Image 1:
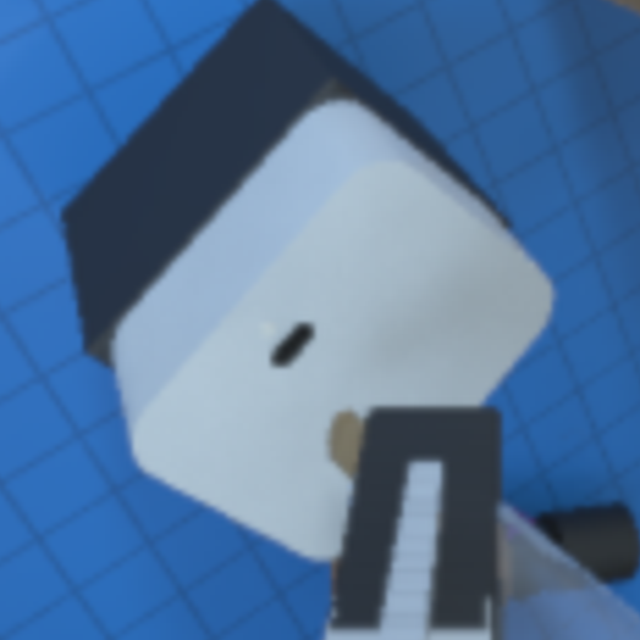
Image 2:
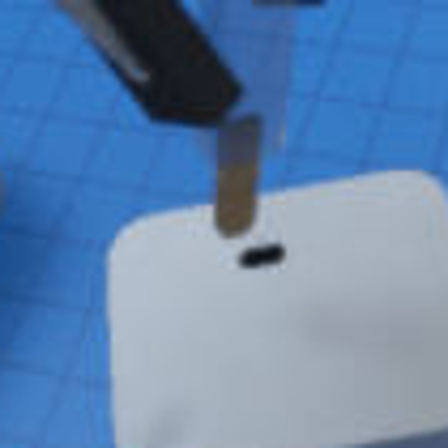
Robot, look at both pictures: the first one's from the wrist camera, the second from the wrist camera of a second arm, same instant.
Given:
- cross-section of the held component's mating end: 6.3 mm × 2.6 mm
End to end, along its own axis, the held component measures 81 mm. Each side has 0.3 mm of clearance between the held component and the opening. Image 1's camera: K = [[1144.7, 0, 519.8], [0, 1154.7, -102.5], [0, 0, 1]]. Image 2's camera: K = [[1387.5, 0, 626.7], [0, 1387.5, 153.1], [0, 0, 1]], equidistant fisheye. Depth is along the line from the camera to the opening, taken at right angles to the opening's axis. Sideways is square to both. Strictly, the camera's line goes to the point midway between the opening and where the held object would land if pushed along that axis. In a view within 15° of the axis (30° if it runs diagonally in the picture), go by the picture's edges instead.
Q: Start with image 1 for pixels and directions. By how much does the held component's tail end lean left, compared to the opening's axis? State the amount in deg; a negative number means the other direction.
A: -10
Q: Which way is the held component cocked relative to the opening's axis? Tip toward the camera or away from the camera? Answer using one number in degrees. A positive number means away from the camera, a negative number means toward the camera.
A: 14
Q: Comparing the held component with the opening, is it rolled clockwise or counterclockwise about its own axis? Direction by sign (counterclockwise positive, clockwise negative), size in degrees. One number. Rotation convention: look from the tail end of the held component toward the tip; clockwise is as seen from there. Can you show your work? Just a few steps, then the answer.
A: Across its tip, its midline runs from (330, 444) to (340, 413)
Matched to the opening, that would run from (326, 443) to (344, 414)
So it's rolled about 19° counterclockwise
So: 19
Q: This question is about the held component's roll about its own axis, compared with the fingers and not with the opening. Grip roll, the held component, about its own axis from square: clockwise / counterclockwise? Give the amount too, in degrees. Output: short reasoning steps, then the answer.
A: Across its tip, its midline runs from (330, 444) to (340, 413)
Square in the fingers, that would run from (338, 443) to (333, 414)
So it's rolled about 31° clockwise
So: clockwise, 31°
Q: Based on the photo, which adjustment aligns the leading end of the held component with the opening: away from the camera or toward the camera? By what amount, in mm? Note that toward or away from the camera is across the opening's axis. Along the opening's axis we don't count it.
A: toward, 4.8 mm
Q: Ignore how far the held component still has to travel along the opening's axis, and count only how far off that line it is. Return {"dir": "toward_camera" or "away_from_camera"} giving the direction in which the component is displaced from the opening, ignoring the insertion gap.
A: {"dir": "away_from_camera"}
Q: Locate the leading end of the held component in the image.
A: (335, 428)
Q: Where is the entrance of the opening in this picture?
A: (292, 345)
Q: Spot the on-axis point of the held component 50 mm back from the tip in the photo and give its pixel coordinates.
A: (523, 611)
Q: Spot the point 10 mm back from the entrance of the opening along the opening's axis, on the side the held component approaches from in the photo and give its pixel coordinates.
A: (312, 388)
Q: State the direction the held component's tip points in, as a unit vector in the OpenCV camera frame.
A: [-0.49, 0.06, 0.87]
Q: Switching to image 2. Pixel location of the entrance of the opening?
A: (261, 256)
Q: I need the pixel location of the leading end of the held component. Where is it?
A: (234, 233)
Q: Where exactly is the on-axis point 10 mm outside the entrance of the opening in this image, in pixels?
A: (247, 218)
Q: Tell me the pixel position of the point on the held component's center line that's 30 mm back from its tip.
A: (243, 65)
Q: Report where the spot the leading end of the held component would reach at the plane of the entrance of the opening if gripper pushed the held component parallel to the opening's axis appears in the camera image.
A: (254, 283)
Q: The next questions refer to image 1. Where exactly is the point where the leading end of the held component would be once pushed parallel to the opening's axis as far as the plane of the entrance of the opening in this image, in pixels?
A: (308, 368)
